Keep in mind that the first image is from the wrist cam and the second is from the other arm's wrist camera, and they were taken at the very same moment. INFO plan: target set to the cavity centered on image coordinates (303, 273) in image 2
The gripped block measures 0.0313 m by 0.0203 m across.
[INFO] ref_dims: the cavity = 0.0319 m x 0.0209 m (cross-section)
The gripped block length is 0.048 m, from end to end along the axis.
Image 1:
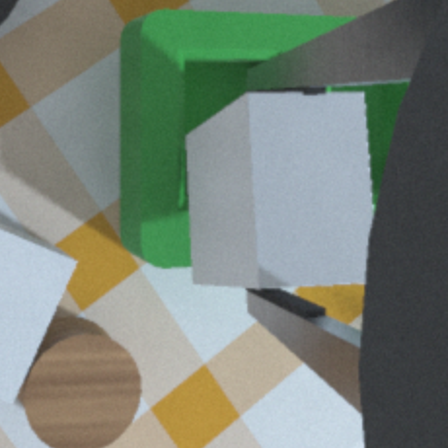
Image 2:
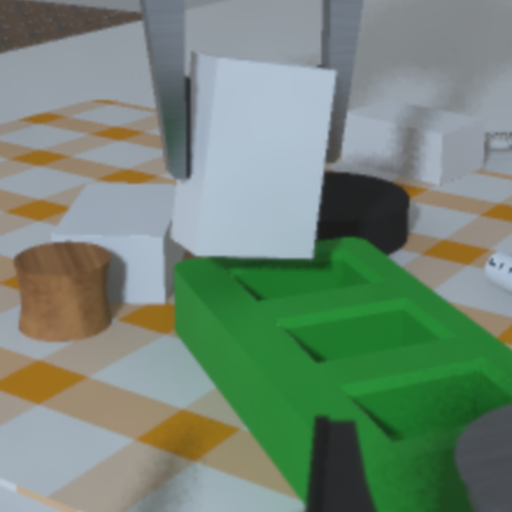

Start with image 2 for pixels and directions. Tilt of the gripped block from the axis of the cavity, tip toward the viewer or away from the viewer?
Toward

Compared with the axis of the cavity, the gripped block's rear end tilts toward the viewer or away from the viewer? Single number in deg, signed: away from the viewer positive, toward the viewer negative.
10

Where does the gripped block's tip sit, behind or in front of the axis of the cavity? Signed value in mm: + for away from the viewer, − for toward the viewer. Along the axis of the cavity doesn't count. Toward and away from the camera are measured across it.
-4

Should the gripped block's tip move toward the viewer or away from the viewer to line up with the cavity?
Away

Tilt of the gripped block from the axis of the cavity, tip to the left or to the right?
Left
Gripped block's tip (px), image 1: (235, 207)
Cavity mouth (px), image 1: (231, 129)
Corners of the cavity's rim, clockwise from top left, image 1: (186, 56), (273, 58), (273, 198), (186, 201)
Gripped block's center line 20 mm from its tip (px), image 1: (262, 200)
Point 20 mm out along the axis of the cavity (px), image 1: (267, 130)
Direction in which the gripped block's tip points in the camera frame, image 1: [-0.22, 0.17, 0.96]
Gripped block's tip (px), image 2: (240, 248)
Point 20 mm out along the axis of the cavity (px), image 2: (305, 201)
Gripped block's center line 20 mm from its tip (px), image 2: (250, 171)
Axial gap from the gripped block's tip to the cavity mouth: 9 mm
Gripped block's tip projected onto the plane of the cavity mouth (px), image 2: (240, 279)
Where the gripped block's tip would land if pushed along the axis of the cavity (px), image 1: (221, 203)
